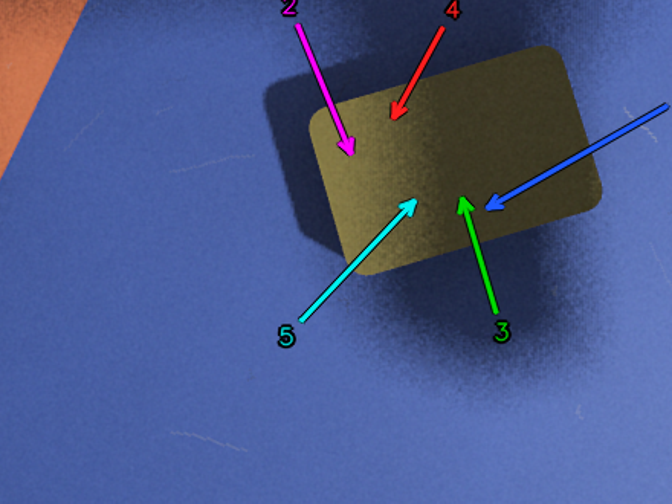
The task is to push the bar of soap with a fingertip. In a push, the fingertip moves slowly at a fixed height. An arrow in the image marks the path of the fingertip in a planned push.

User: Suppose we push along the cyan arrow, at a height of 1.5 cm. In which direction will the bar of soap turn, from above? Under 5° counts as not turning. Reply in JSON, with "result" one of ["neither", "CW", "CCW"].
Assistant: {"result": "neither"}
